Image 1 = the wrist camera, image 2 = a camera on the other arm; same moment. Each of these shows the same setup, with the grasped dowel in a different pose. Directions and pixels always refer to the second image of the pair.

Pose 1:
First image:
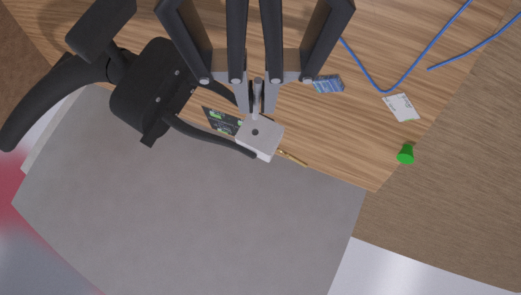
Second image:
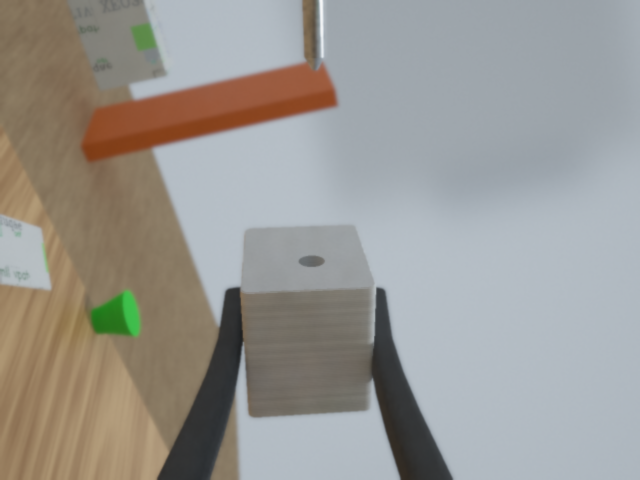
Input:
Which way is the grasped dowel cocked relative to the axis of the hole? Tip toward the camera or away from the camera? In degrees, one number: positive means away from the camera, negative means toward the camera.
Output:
-2
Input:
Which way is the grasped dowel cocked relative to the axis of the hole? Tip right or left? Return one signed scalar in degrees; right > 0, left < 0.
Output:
+1
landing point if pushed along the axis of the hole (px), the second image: (316, 258)
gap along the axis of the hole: 43.1 mm

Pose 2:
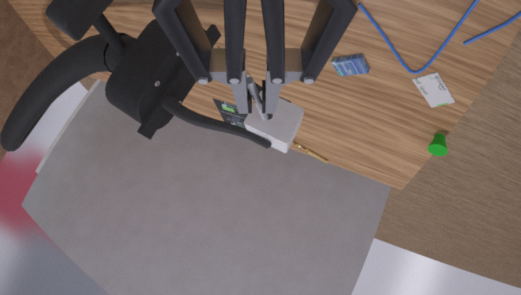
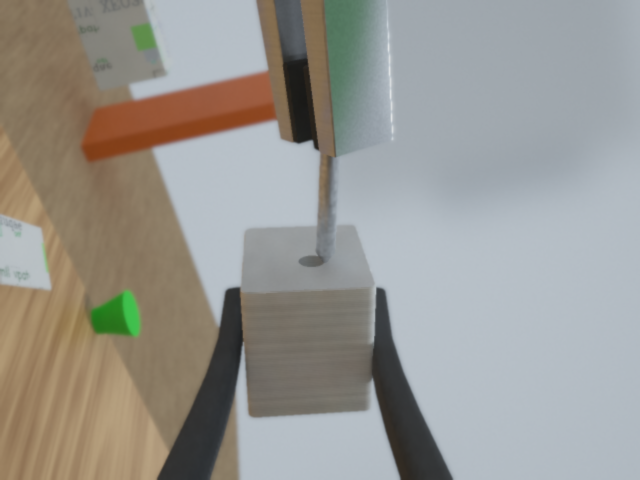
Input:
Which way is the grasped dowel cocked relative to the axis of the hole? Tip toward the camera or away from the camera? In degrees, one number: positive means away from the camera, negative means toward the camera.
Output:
+4
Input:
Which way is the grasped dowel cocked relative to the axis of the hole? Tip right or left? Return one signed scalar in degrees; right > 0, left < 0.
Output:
-2
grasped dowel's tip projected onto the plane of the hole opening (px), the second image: (324, 262)
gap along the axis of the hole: 0.2 mm

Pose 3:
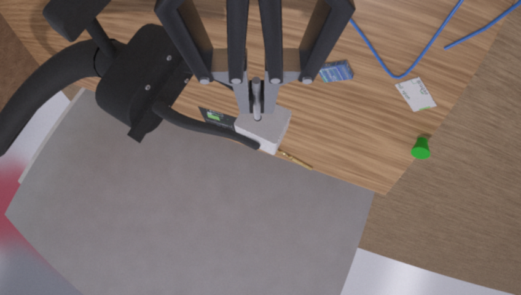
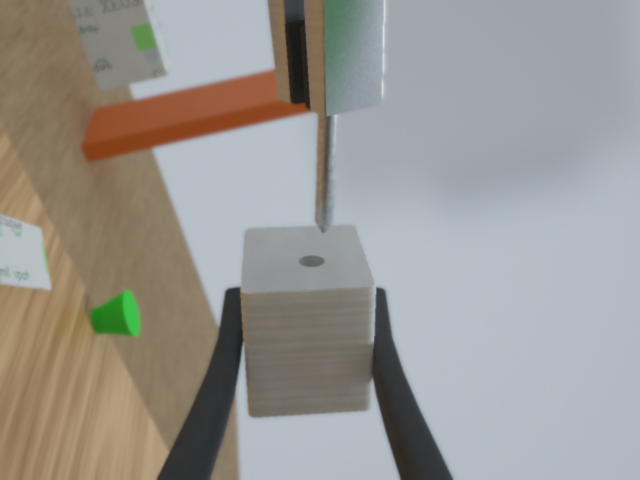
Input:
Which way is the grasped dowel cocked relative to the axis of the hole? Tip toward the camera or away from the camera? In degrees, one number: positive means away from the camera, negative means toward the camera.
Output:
-1
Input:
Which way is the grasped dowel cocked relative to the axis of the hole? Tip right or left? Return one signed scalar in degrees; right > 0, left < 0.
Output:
-2
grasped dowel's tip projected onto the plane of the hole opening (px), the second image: (323, 258)
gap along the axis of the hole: 6.6 mm

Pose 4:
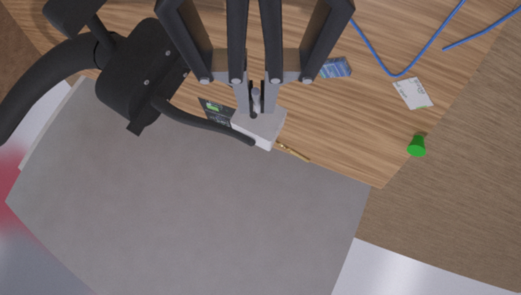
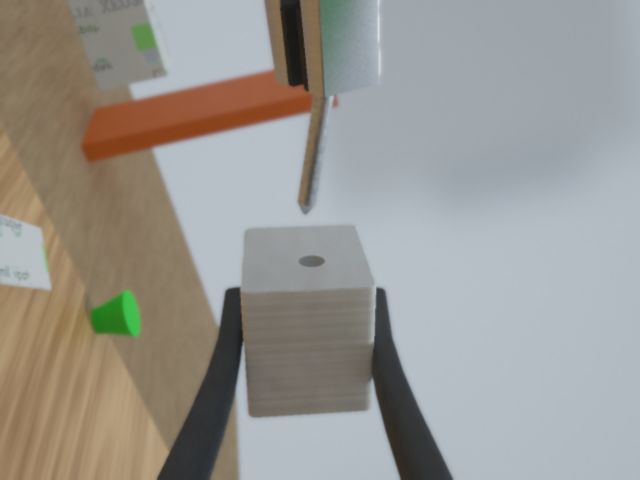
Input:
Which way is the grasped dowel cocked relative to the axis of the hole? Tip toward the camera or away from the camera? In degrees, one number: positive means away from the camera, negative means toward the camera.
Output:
-5
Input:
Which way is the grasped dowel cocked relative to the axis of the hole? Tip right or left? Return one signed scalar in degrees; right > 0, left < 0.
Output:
-9
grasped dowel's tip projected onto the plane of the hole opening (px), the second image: (305, 255)
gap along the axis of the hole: 10.4 mm
